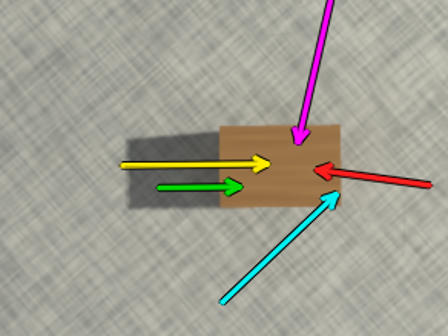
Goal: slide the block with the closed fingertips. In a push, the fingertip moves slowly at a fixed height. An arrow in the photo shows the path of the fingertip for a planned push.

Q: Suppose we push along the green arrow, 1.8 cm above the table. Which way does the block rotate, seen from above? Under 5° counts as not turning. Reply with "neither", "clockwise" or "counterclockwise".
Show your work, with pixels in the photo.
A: The push goes from (159, 187) to (239, 186).
In the photo, it goes mostly right.
The center of mass is at (277, 164).
The push's line passes below the center of mass.
Pushing right, below the center of mass, turns it counterclockwise.
Answer: counterclockwise
